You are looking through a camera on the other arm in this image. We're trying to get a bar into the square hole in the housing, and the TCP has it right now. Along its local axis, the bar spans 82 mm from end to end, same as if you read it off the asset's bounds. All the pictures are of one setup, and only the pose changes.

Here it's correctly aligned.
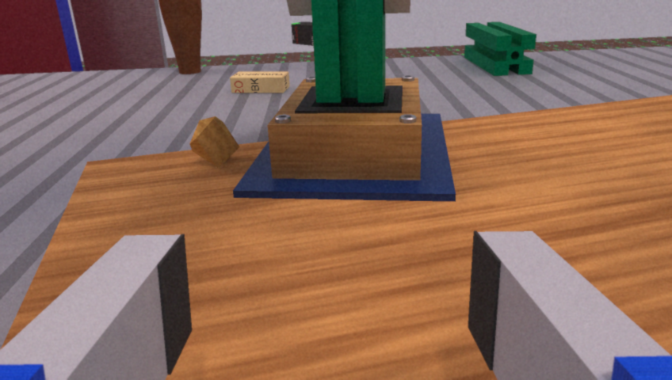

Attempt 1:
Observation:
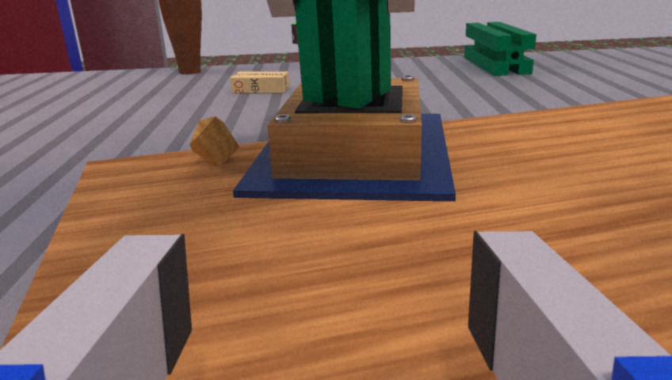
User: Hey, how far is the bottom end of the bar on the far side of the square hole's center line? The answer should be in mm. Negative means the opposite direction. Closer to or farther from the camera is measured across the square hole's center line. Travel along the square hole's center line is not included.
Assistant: -5.2

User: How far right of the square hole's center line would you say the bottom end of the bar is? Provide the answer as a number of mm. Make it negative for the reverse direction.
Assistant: -2.2

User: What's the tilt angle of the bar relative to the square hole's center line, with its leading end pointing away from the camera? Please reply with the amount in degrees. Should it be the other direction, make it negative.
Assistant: 3
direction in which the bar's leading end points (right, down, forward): [0.06, 0.89, 0.45]
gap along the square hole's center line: 2.5 mm

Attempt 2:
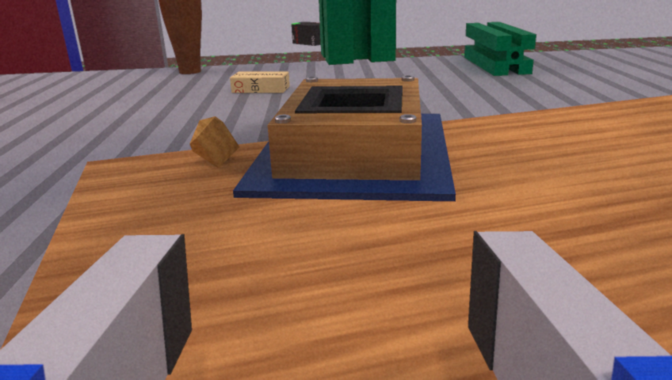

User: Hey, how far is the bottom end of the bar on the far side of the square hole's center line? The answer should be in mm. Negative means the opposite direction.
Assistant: 1.9

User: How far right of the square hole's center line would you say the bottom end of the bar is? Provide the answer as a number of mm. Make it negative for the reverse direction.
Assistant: 2.4

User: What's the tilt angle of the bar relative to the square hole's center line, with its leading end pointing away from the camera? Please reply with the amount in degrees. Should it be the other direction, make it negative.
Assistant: 0
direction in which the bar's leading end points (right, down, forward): [0.04, 0.92, 0.40]
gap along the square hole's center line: 18.4 mm

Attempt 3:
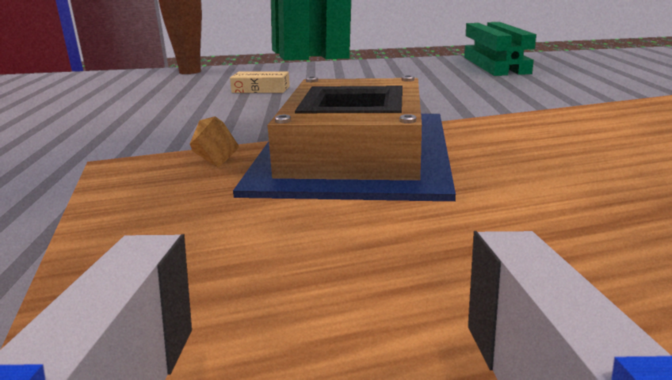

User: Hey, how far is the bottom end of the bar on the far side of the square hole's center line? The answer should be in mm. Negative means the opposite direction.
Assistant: 4.2

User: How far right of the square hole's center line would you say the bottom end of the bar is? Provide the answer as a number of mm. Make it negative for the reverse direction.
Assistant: -19.5

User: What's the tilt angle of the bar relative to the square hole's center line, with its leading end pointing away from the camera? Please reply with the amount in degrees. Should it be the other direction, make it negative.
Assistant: -1
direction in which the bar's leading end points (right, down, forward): [-0.02, 0.92, 0.39]
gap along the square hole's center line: 20.2 mm
